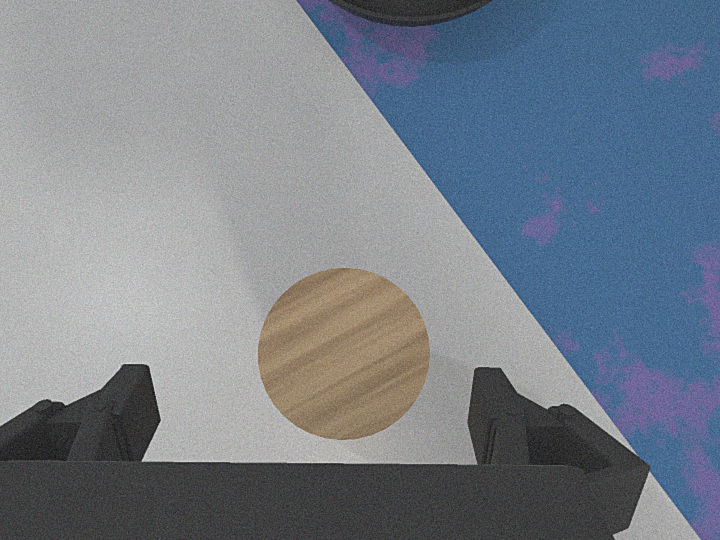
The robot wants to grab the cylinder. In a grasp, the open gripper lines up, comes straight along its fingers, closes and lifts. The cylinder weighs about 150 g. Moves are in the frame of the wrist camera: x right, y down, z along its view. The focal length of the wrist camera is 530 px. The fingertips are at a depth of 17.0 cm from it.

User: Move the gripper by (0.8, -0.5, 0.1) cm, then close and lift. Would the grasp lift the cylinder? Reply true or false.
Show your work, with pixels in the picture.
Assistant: Open fingertips: (181, 376) and (494, 379)
Their height above the table: 10.1 cm
Way in: clear.
The fingers overlap it by 0.2 cm from their tips.
They meet a corner or a slope.
That's too steep for friction to hold.
Answer: false

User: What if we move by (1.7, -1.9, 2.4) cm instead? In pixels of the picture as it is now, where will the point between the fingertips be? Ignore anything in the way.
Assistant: (365, 326)

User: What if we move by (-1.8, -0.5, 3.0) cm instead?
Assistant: (273, 362)

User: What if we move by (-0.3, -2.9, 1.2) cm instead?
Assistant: (306, 301)
